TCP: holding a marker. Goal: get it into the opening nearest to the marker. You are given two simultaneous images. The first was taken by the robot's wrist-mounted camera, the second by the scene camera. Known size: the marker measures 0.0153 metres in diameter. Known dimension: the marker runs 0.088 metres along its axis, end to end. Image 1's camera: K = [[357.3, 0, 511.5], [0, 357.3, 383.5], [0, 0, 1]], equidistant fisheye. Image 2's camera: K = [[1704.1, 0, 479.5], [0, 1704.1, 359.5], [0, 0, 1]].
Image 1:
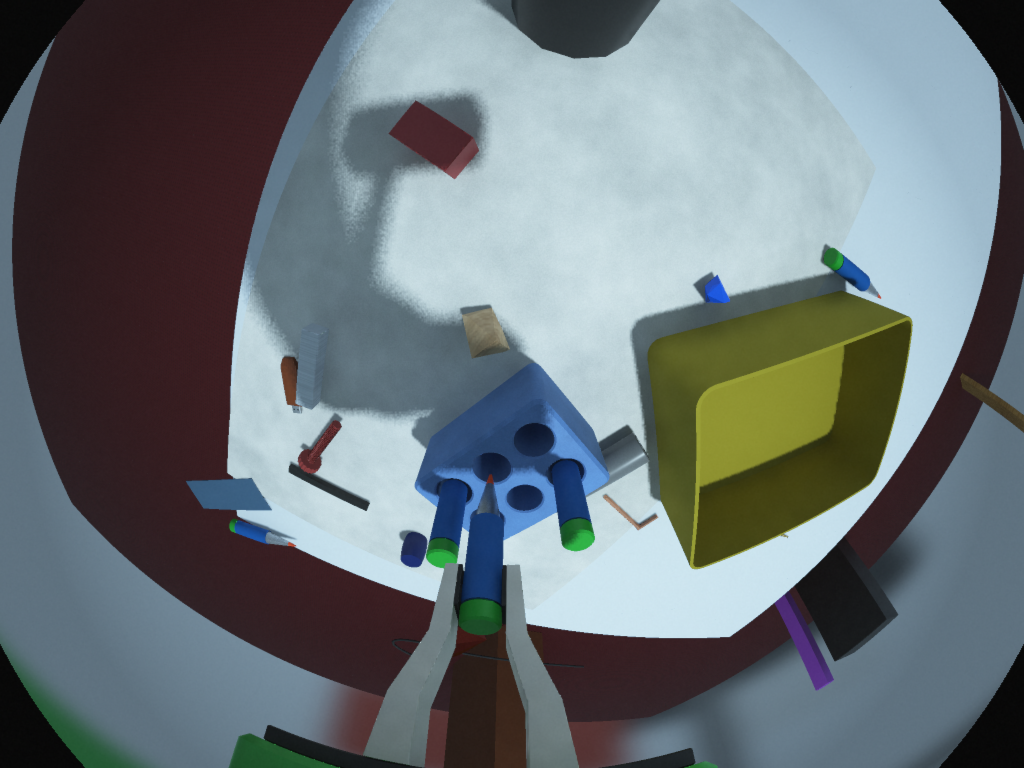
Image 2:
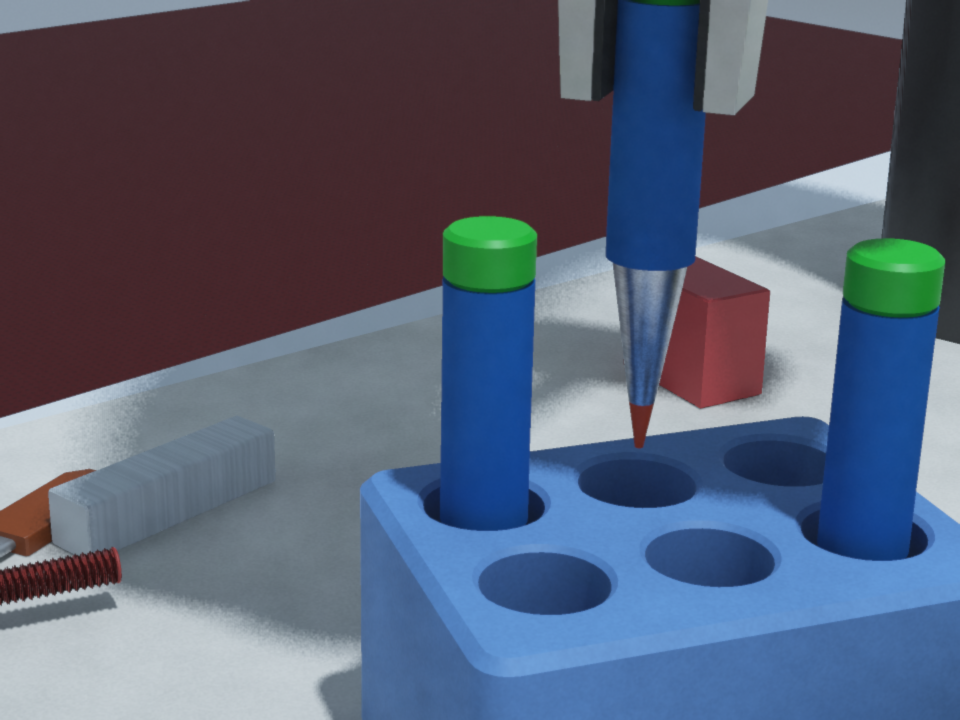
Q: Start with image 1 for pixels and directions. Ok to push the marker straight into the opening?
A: Yes. It's lined up and straight, so slide it straight in.
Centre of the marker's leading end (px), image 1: [490, 475]
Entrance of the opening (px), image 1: [491, 469]
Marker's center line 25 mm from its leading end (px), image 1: [488, 508]
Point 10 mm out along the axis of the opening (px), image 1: [490, 481]
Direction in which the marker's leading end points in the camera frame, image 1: [0.00, -0.42, 0.91]
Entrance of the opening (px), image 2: [637, 479]
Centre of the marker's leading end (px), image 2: [638, 446]
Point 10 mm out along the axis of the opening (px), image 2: [640, 428]
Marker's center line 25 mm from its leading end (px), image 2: [646, 314]
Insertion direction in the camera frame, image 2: [-0.02, 0.93, 0.37]
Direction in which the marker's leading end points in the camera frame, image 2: [-0.02, 0.93, 0.37]
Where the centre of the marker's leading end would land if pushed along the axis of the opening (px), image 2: [637, 477]
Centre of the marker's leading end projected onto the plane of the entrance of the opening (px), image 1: [491, 468]
